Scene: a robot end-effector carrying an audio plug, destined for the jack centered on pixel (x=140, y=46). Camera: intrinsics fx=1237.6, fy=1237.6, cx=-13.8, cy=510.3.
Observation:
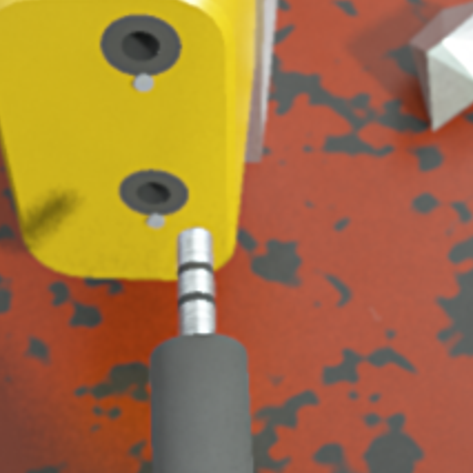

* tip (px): (193, 235)
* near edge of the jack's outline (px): (142, 31)
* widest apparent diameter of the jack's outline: 39 px
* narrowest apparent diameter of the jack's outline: 30 px
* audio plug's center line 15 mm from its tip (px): (198, 367)
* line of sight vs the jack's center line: 44°
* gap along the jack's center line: 18 mm
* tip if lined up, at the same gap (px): (118, 186)
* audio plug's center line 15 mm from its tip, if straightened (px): (178, 362)
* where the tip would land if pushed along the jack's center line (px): (211, 96)

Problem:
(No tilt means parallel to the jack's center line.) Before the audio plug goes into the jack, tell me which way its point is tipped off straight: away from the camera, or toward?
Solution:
Toward

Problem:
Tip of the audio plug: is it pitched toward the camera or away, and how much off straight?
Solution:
Toward, 2°

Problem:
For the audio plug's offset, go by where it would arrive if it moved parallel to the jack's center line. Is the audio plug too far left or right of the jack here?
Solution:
right

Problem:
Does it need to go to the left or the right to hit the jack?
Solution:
left

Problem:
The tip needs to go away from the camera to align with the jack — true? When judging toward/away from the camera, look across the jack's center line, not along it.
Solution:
no

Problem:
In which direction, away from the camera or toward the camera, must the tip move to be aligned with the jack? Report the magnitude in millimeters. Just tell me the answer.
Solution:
6 mm toward
